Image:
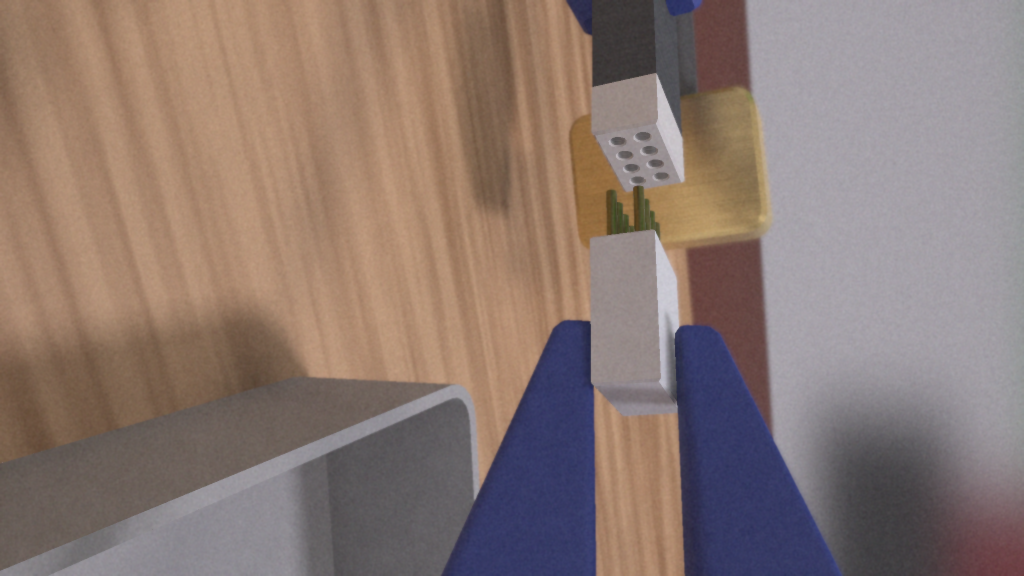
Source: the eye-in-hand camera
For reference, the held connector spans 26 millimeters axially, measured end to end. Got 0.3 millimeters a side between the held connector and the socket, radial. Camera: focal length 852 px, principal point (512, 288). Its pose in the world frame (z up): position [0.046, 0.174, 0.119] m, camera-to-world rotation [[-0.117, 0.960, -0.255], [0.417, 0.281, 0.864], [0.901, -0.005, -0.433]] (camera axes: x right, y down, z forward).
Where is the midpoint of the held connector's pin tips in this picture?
(633, 208)
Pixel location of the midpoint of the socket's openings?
(640, 160)
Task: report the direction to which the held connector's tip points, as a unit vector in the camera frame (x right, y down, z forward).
[0.03, -0.92, 0.38]
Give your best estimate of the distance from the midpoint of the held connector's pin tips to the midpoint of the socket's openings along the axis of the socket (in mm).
10.6
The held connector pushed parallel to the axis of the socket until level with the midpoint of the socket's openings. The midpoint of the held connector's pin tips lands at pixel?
(632, 141)
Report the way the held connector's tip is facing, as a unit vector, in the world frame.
[-0.99, 0.08, -0.14]
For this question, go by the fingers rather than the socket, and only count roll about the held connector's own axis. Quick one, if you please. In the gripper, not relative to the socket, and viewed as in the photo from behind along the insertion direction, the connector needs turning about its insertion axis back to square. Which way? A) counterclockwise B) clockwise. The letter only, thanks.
B
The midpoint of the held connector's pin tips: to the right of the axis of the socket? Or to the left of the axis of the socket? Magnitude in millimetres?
1.0 mm left
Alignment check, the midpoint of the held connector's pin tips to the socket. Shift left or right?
right
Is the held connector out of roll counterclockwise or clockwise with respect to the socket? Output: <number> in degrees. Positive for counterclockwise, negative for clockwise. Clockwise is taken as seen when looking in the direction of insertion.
-3
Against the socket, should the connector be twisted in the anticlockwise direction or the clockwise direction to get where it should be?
anticlockwise
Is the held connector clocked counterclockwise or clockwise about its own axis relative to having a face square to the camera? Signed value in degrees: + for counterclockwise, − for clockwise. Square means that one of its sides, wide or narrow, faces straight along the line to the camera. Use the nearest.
+12
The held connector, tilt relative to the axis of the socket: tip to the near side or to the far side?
near side
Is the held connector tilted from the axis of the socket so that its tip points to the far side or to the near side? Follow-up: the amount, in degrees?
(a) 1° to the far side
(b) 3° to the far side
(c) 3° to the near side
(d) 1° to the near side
c
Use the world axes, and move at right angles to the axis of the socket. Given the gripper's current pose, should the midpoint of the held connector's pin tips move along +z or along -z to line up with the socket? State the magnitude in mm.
0.2 mm -z
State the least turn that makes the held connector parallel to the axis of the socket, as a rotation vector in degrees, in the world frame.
[0, 0, -3]
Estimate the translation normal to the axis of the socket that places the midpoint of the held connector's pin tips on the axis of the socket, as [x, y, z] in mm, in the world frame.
[0.6, 4.6, -0.2]
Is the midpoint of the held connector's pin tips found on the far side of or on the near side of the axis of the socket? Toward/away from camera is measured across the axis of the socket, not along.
near side
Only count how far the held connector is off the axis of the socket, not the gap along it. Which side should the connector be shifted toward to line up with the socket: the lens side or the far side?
the far side
